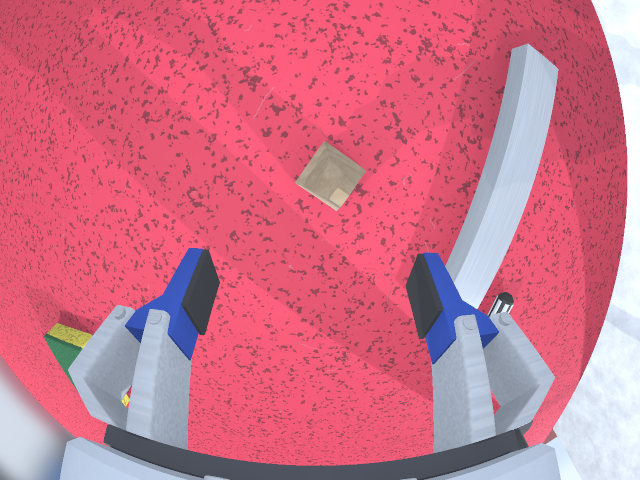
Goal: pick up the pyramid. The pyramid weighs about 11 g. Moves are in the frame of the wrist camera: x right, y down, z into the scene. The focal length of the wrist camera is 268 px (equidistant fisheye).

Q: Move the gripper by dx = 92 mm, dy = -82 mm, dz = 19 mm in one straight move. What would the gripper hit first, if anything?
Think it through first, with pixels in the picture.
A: Path of the gripper's tip: (312, 269) to (480, 113)
Height above the table: 59 mm to 13 mm
After 53 mm, a finger hits the pyramid at (314, 191).
Answer: The pyramid
